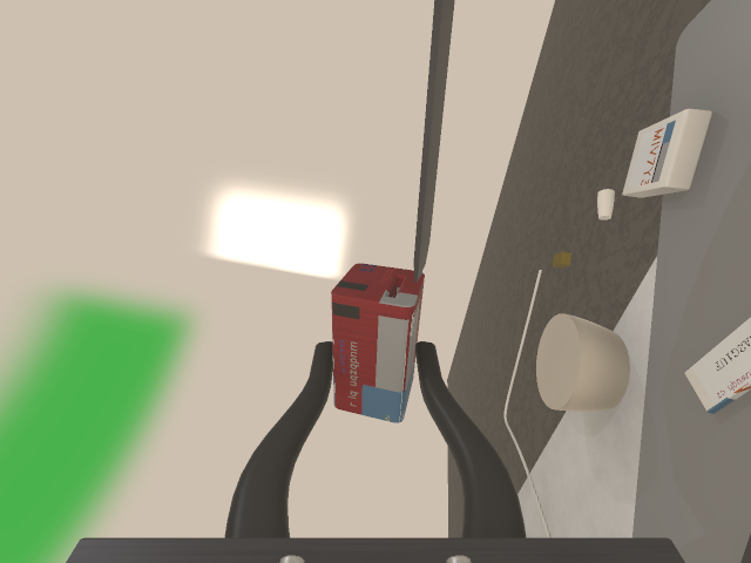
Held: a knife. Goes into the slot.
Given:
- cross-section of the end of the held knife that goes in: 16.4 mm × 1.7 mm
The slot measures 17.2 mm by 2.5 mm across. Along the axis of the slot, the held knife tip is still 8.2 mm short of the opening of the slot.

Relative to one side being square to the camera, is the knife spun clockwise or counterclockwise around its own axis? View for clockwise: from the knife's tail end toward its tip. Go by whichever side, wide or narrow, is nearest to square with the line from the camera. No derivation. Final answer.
clockwise
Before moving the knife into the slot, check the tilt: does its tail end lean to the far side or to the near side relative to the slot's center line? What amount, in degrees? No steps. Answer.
near side, 4°
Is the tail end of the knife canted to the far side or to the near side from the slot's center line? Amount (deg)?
near side, 4°
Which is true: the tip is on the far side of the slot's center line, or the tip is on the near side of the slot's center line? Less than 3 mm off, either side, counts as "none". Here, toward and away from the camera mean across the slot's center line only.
near side
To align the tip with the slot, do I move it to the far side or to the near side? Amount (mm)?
far side, 5.9 mm
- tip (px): (420, 273)
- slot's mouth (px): (396, 285)
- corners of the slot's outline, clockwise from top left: (397, 275), (404, 276), (395, 296), (387, 295)
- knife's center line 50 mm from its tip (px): (436, 101)
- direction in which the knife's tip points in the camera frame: [-0.01, 0.86, 0.50]
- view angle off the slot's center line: 64°
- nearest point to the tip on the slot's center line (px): (398, 264)
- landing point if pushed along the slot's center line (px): (417, 294)
